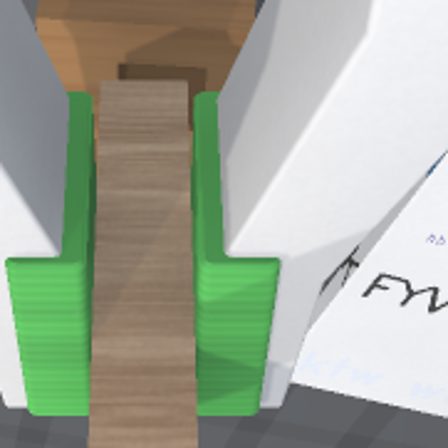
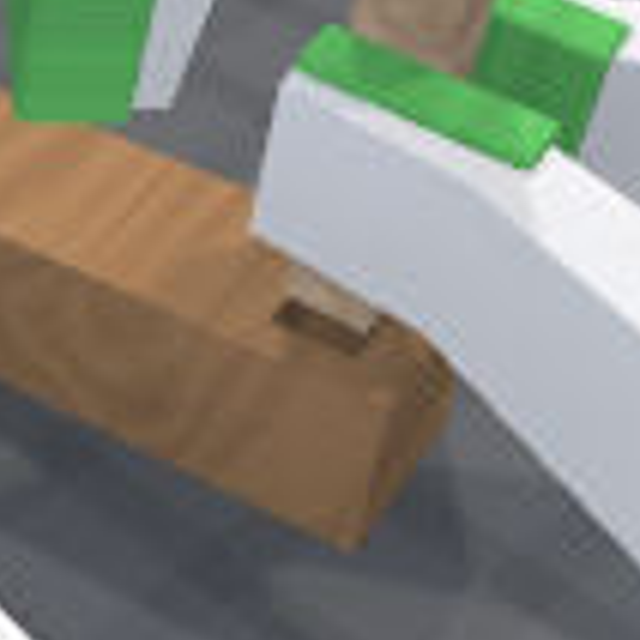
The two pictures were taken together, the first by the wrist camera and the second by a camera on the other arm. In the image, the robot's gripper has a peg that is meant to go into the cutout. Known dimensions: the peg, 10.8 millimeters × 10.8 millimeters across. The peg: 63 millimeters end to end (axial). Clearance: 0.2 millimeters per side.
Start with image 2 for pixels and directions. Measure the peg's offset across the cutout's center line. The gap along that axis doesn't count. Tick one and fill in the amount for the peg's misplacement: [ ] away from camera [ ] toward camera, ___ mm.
Away from camera, 1.9 mm

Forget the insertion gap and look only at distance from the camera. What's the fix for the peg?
Move it toward the camera.

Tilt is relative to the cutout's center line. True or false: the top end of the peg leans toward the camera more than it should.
True

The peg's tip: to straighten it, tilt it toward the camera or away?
Toward, by 6°.

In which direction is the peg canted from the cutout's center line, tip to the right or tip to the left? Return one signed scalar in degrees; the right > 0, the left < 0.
-3

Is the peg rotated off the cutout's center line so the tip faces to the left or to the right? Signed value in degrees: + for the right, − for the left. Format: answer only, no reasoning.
-3

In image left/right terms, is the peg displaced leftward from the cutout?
No

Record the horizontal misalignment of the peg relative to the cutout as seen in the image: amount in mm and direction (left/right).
0.8 mm right

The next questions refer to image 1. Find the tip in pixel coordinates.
(143, 113)

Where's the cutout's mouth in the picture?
(161, 98)

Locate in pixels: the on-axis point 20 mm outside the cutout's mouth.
(148, 221)

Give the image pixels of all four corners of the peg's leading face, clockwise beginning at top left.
(100, 79), (187, 79), (184, 146), (103, 146)

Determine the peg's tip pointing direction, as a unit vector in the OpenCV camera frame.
[0.00, -0.84, 0.54]

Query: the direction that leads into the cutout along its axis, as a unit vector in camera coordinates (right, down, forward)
[0.09, -0.88, 0.46]

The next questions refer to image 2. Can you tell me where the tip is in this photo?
(345, 286)

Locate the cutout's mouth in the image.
(333, 314)

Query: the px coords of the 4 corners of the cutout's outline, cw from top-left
(311, 271), (397, 307), (356, 359), (269, 321)

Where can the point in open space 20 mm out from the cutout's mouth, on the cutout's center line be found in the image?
(357, 182)

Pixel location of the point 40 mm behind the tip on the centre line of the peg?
(416, 31)

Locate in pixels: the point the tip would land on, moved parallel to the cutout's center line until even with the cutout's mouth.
(342, 305)

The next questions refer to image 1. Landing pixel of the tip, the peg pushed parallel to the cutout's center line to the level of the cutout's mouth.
(146, 96)

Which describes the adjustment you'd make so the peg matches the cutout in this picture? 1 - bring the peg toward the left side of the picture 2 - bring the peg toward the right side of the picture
2
